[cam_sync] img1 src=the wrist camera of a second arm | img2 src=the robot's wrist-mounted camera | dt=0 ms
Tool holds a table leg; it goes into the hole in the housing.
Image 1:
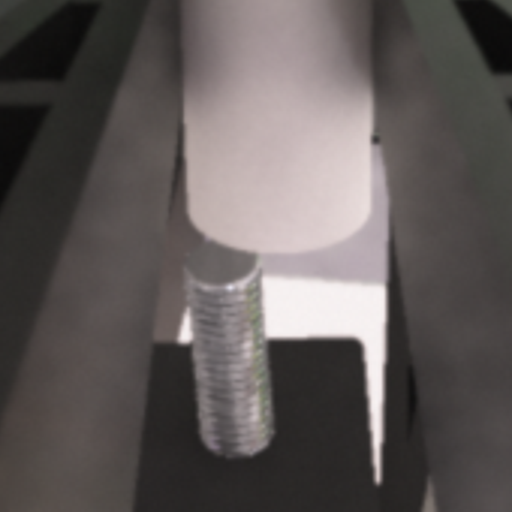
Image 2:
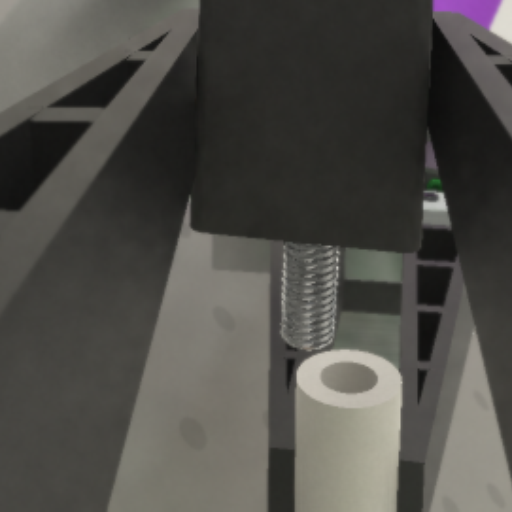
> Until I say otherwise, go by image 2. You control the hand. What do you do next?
Tilt the table leg's rear end 7° to the far side, pivoting on its tip. Shift the table leg 6.5 mm right and 8.3 mm to the far side. Then guide it straight in.
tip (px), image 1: x=221, y=261
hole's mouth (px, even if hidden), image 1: x=278, y=204
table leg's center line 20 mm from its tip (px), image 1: x=234, y=406
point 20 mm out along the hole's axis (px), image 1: x=281, y=383
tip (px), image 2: x=307, y=334
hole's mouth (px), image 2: x=348, y=377
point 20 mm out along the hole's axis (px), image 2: x=352, y=259
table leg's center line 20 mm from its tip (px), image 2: x=313, y=213
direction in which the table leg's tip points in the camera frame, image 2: [-0.03, 0.94, 0.33]
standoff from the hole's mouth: 11.7 mm
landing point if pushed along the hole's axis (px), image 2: x=306, y=405
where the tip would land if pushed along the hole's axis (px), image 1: x=218, y=158
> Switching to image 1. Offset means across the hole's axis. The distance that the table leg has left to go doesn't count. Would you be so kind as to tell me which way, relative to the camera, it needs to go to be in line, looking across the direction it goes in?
Toward the camera
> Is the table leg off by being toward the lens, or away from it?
Away from the lens, 8.9 mm.
